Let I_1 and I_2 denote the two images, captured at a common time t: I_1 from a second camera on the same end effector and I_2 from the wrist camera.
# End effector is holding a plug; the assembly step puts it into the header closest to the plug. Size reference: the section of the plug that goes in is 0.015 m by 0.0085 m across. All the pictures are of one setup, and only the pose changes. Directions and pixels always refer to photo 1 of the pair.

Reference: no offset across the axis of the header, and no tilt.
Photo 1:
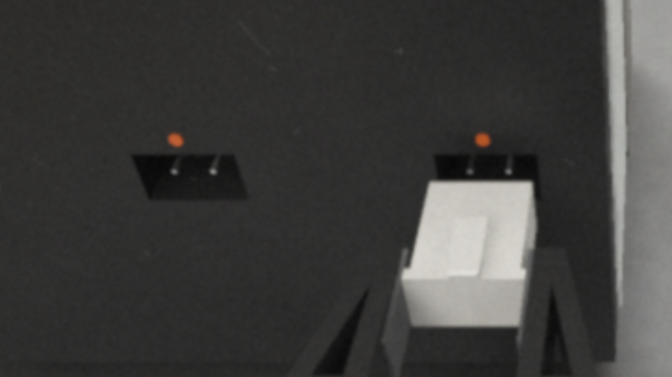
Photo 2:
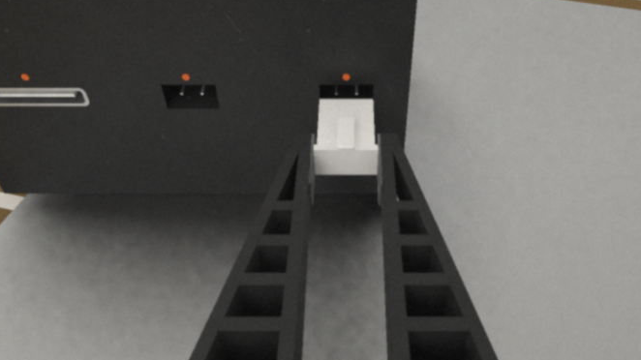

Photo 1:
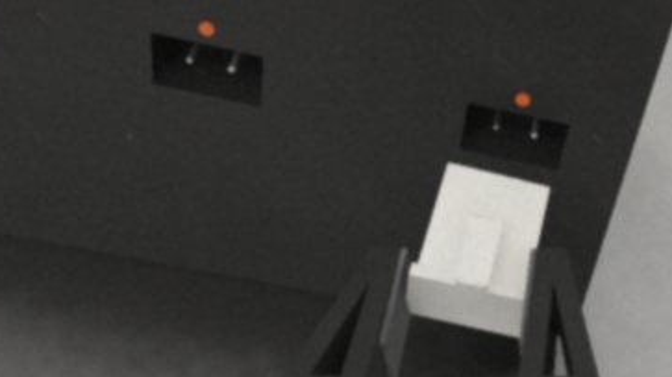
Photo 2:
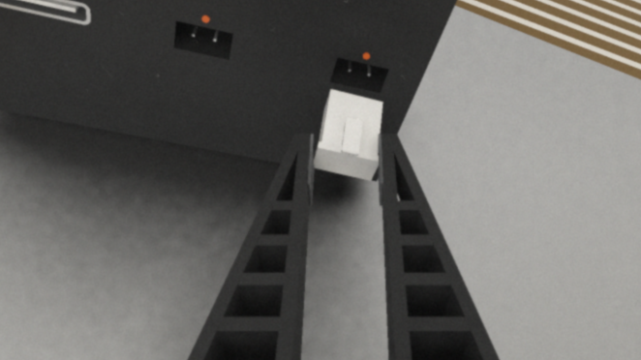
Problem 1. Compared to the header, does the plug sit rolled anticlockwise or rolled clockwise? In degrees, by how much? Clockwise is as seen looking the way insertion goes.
anticlockwise, 1°

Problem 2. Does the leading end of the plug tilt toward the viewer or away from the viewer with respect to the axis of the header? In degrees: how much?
toward, 9°

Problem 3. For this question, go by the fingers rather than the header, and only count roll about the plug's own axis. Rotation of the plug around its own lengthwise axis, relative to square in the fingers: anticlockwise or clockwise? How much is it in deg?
clockwise, 14°

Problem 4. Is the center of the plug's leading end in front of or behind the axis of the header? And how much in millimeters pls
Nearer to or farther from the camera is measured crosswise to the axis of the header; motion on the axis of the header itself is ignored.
behind, 1.9 mm
